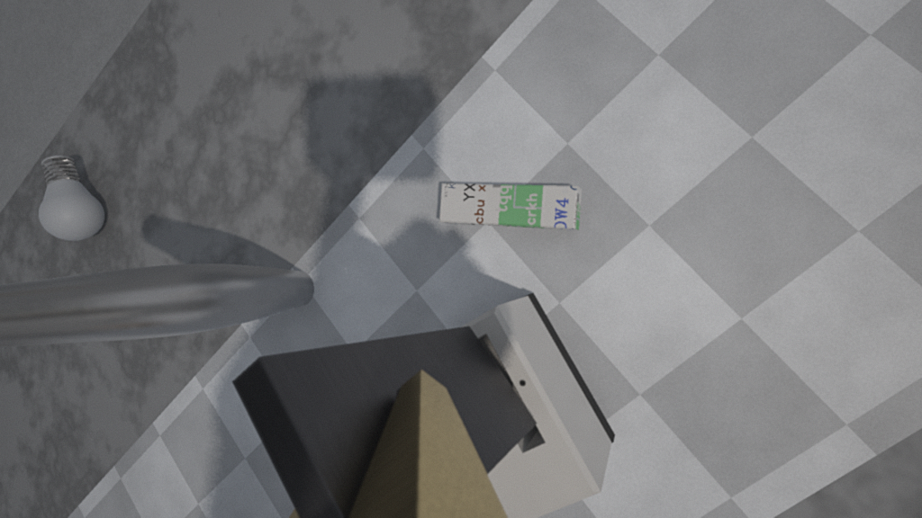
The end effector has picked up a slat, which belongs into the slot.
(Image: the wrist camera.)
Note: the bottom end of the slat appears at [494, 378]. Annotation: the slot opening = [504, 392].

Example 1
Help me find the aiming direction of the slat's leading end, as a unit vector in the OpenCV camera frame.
[0.38, 0.08, 0.92]
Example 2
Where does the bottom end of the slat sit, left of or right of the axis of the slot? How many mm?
Left, 2.6 mm
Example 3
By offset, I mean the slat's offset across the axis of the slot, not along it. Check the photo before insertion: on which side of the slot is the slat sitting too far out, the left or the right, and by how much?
The left, 2.6 mm
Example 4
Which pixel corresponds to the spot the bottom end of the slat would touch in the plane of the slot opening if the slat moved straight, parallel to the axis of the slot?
[496, 377]
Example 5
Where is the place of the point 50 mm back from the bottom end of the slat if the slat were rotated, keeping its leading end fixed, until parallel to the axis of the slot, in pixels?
[425, 432]
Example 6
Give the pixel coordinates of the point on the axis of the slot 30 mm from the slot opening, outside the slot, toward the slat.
[471, 422]
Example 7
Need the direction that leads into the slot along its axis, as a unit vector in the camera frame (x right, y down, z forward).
[0.37, 0.00, 0.93]
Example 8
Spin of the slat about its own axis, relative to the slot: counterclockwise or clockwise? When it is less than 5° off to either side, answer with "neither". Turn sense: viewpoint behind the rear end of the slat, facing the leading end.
Counterclockwise
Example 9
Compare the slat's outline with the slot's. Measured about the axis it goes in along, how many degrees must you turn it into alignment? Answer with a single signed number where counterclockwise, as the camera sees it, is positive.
-8.5 degrees
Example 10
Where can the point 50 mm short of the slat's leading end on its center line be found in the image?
[423, 413]
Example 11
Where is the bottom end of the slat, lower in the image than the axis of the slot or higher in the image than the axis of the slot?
Higher
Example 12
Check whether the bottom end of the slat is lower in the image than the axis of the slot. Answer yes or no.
No
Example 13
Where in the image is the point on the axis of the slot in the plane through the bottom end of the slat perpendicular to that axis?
[501, 394]
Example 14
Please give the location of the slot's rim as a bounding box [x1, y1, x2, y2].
[464, 333, 545, 453]
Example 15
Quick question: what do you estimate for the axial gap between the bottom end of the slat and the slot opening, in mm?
2.4 mm
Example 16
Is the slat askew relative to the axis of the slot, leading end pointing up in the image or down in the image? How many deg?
Down, 4.5°
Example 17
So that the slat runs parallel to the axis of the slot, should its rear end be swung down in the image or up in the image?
Down
